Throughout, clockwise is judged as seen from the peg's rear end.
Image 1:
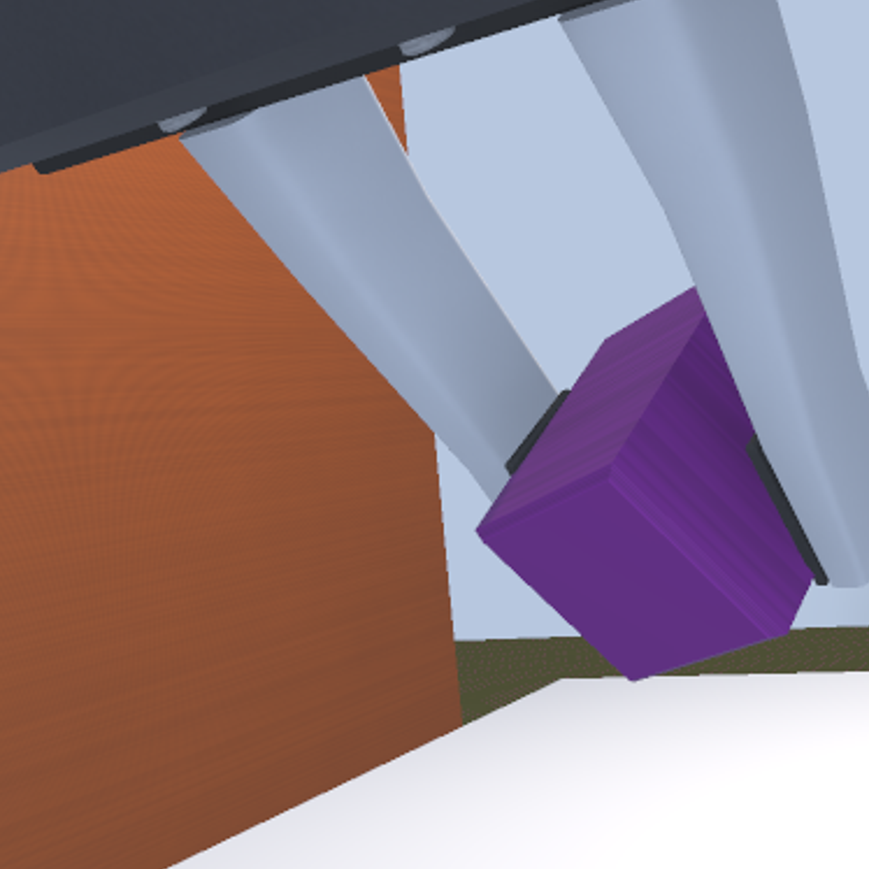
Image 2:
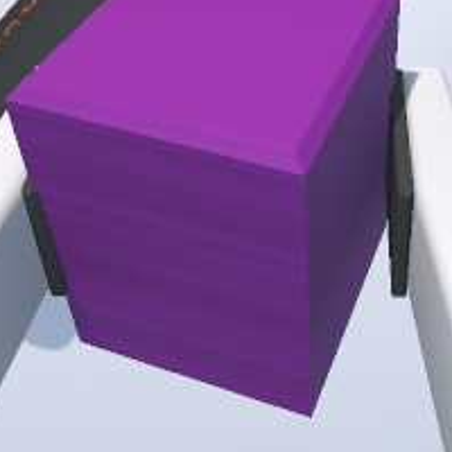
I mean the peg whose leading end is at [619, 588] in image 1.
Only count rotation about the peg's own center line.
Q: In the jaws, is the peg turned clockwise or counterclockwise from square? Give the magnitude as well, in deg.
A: Clockwise, 19 degrees
